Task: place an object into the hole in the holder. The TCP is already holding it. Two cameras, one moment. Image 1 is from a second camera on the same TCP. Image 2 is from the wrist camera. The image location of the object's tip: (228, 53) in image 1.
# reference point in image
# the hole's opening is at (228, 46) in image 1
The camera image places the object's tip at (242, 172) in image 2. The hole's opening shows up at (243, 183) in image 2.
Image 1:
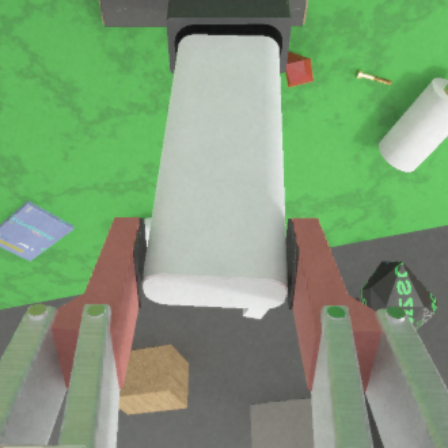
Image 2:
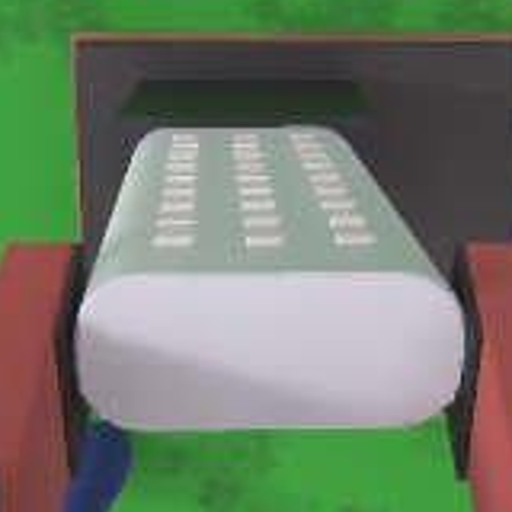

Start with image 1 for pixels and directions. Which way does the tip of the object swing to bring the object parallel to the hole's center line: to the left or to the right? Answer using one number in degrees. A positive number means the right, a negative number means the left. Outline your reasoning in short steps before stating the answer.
Tip at (228, 53)
50 mm back along its center line: (224, 124)
If it were straight, that would be at (229, 121)
The difference has a component of 5.7 px to the left
At about 2.38 px/mm, that's 5.7 / 2.38 = 2.4 mm
Its rear end leans asin(2.4 / 50) = 3° that way, so its tip points to the right
So: -3

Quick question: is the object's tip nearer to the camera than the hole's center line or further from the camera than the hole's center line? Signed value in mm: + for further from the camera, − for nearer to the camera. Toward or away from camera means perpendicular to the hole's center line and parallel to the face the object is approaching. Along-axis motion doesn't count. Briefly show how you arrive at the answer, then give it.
Image 1: tip at (228, 53), hole at (228, 46)
Image 2: tip at (242, 172), hole at (243, 183)
Let g be the gap along the axis, d the offset away from image 1's camera, and s the offset to the right in image 1
s ≈ -0.1 mm
In image 1 it looks 3.0 mm out along the axis: 0.53 g + 0.85 d = 3.0
In image 2 it looks -2.3 mm out along the axis: 0.21 g - 0.97 d + 0.13 s = -2.3
Solving: g = 1.4 mm, d = 2.7 mm
So: 2.7

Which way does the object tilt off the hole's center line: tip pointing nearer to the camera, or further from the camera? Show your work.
Tip at (228, 53)
50 mm back along its center line: (224, 124)
If it were straight, that would be at (229, 121)
The difference has a component of 3.1 px further from the camera
At about 1.87 px/mm, that's 3.1 / 1.87 = 1.7 mm
Its rear end leans asin(1.7 / 50) = 2° that way, so its tip points nearer to the camera
So: Nearer

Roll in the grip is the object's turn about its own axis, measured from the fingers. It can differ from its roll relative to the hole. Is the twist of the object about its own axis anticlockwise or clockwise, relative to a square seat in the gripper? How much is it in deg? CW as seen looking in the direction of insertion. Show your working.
Across its tip, its midline runs from (179, 52) to (277, 54)
Square in the fingers, that would run from (179, 52) to (277, 54)
So it's rolled about 0°
So: 0°
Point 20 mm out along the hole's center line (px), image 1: (228, 71)
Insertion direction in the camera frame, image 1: [0.02, -0.79, 0.61]
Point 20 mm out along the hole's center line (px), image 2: (241, 203)
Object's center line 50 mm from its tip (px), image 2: (250, 219)
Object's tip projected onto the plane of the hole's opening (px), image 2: (243, 171)
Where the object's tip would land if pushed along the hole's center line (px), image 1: (228, 51)

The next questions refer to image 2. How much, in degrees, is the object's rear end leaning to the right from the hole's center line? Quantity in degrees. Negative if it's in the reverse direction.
3

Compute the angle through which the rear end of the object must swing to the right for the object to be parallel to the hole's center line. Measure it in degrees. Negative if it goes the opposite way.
-3

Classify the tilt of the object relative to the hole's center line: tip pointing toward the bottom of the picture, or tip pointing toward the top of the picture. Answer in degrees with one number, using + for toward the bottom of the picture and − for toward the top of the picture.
2

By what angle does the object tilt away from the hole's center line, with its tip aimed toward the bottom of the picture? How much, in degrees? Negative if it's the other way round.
2

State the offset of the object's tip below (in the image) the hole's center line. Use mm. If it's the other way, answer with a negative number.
-2.6

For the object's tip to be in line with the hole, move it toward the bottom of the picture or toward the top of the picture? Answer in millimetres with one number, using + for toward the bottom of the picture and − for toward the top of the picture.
2.6
